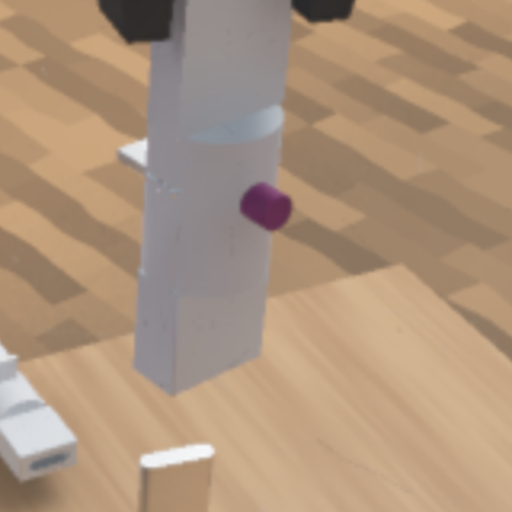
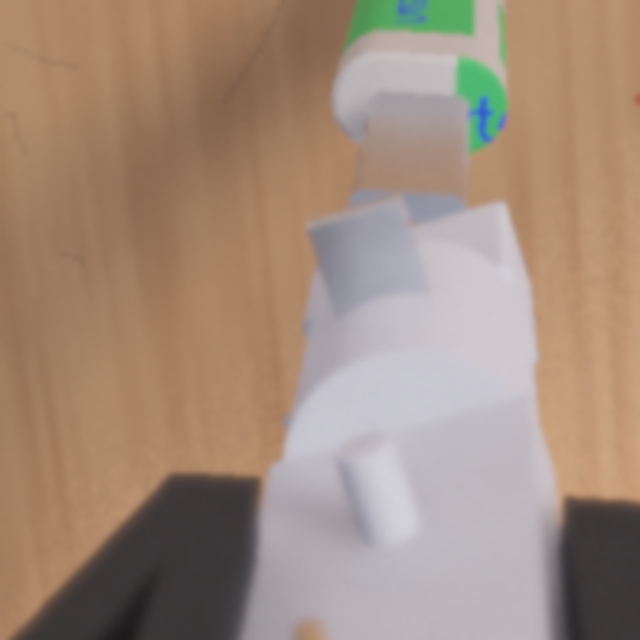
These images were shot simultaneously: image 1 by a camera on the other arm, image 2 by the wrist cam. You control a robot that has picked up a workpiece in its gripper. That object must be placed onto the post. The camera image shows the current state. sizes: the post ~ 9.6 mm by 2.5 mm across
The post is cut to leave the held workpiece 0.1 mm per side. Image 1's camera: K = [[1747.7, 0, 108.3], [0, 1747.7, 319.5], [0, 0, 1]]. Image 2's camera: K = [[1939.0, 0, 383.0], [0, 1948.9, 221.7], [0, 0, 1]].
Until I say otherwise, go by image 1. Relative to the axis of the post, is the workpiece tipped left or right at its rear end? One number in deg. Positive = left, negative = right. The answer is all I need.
0
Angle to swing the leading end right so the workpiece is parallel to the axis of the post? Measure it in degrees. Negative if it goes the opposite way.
0
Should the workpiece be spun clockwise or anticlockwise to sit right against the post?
clockwise
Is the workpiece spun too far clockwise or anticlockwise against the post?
anticlockwise
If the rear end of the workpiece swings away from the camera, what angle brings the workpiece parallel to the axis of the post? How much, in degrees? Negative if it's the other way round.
-1
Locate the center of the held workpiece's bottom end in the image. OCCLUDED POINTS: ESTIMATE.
(197, 363)
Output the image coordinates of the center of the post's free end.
(176, 455)
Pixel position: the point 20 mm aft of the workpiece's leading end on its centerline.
(208, 218)
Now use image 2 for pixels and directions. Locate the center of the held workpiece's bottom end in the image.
(424, 271)
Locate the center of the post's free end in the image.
(407, 207)
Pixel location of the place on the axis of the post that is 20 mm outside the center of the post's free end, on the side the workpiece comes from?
(396, 299)
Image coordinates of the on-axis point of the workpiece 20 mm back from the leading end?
(417, 377)
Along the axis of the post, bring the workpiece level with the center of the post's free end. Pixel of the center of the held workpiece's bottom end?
(429, 210)
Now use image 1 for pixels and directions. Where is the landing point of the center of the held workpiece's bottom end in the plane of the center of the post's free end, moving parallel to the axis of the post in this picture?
(190, 453)
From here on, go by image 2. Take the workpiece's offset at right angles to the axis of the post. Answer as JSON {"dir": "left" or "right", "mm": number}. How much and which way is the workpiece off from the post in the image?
{"dir": "right", "mm": 1.8}
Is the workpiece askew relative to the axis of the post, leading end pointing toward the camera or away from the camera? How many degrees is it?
1° away
